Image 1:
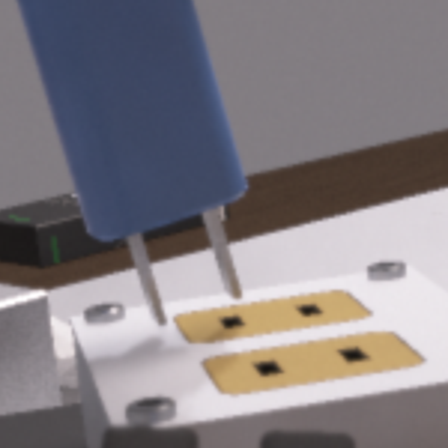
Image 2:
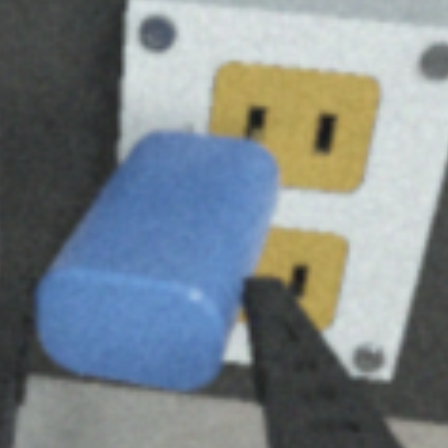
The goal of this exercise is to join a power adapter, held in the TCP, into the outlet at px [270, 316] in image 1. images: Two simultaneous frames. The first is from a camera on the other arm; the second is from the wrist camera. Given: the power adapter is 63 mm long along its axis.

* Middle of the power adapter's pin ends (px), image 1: (197, 309)
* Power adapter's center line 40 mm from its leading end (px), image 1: (125, 69)
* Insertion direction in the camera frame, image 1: [0.11, 0.98, 0.16]
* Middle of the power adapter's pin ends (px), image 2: (223, 140)
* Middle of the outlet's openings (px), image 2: (290, 130)
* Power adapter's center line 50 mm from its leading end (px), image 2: (151, 283)
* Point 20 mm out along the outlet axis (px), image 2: (291, 181)
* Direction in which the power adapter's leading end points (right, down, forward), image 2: [0.27, -0.52, 0.81]
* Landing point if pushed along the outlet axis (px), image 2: (224, 133)
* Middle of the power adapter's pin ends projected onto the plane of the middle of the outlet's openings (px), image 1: (200, 329)
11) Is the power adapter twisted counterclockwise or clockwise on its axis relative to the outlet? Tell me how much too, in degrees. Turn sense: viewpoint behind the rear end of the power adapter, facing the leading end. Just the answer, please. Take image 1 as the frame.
Counterclockwise, 3.6°
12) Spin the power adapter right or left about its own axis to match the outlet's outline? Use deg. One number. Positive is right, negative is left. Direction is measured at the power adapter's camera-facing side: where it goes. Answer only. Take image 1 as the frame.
-3.6
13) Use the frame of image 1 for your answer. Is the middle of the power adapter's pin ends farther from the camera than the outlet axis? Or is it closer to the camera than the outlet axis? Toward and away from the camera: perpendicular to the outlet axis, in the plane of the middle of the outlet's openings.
Closer
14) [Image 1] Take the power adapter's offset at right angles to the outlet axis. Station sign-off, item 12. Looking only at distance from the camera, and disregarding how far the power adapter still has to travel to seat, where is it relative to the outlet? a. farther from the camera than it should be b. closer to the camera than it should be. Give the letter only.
b
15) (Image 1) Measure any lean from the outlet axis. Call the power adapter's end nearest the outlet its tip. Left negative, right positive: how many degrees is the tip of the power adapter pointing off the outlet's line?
9.4°
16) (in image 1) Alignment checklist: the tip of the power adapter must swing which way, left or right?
left
